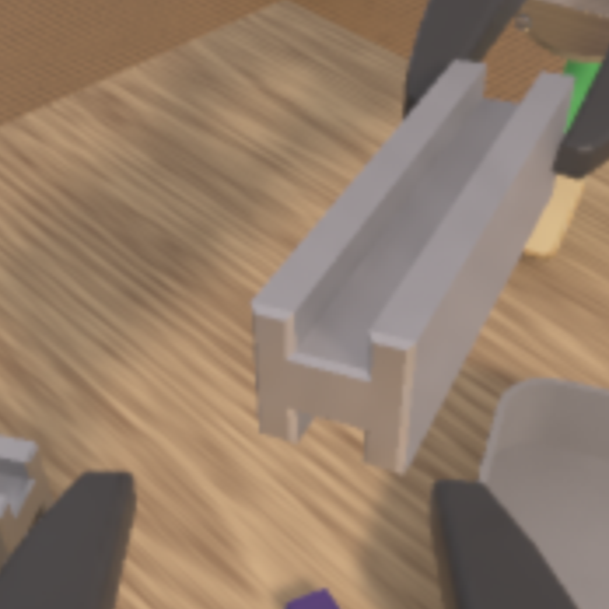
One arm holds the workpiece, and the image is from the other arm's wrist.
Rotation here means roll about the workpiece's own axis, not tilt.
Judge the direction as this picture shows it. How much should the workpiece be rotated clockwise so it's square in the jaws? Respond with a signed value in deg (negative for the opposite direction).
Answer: +7
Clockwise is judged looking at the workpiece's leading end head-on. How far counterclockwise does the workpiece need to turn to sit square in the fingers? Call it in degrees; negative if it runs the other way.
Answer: -7
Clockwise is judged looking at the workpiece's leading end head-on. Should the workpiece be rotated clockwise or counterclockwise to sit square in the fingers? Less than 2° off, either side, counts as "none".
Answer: clockwise
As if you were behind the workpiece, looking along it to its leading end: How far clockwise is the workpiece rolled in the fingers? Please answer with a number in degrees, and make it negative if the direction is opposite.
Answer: +7
